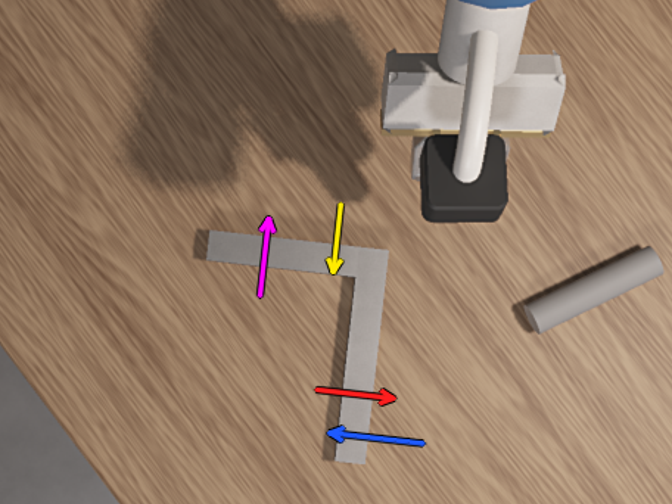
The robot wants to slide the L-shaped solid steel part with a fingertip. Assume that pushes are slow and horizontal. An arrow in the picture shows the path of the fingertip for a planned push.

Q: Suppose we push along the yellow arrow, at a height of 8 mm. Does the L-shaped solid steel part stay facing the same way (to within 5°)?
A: Yes.
